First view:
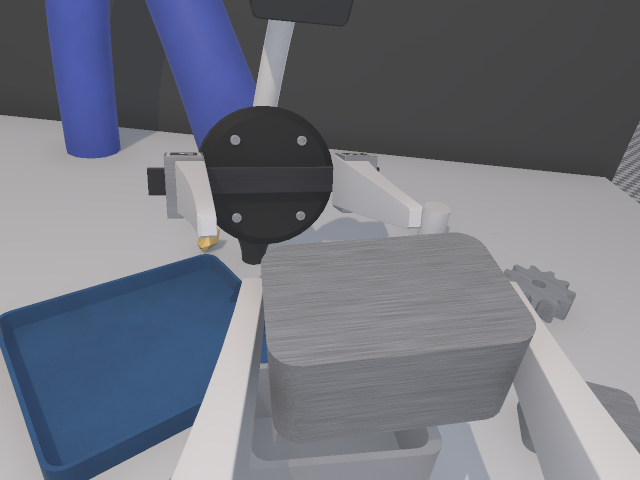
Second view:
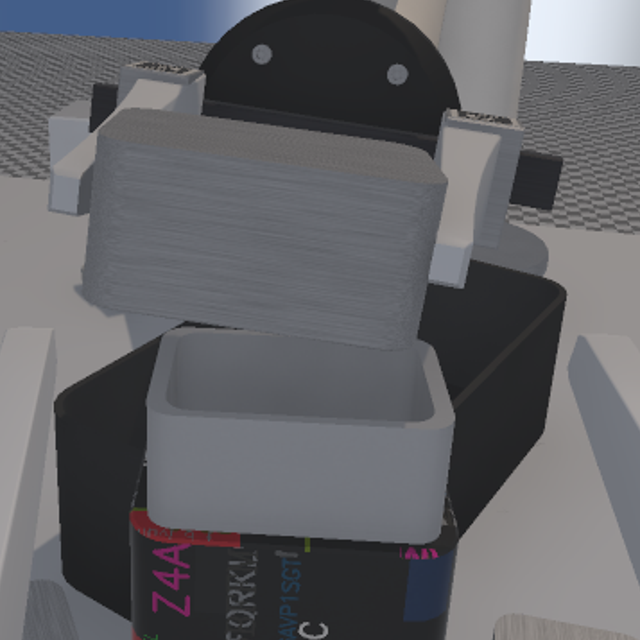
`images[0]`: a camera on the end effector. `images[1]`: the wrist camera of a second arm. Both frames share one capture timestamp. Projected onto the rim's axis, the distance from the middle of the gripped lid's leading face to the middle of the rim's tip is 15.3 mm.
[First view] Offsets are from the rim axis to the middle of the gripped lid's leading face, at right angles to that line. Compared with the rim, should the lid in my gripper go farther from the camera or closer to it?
It should go closer to the camera.
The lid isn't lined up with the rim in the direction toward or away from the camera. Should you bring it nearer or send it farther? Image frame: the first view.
Nearer
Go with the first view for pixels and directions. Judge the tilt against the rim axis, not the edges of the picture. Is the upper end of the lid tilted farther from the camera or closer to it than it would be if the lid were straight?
closer
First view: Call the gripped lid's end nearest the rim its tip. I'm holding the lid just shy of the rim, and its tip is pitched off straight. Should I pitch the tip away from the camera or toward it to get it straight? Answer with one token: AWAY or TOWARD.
TOWARD
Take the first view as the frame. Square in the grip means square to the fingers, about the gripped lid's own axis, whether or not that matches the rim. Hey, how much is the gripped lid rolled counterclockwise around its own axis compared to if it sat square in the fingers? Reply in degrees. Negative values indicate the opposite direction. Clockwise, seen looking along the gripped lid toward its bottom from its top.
8
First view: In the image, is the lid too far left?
No
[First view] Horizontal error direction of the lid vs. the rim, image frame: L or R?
R
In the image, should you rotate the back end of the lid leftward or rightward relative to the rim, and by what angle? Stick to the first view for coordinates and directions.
Rightward, 3°
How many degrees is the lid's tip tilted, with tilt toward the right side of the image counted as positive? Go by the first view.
3°
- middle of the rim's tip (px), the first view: [335, 405]
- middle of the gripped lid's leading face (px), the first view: [377, 366]
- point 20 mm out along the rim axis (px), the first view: [344, 352]
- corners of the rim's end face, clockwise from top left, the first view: [236, 364], [406, 356], [448, 452], [238, 471]
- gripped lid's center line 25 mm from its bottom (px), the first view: [387, 297]
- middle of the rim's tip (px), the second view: [297, 373]
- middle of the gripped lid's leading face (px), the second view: [249, 294]
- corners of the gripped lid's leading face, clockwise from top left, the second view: [112, 243], [395, 285], [420, 356], [73, 304]
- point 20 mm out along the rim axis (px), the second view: [303, 273]
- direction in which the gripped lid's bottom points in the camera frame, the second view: [-0.13, 0.95, 0.28]
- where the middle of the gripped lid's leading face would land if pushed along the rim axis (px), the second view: [246, 369]
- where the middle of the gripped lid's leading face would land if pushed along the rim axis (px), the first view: [368, 405]
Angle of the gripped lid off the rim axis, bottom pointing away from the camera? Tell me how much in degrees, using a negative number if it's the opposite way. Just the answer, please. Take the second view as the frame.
-6
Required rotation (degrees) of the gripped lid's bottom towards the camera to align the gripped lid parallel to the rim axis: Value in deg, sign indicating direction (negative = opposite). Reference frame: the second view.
-6
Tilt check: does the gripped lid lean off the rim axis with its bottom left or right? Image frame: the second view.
left
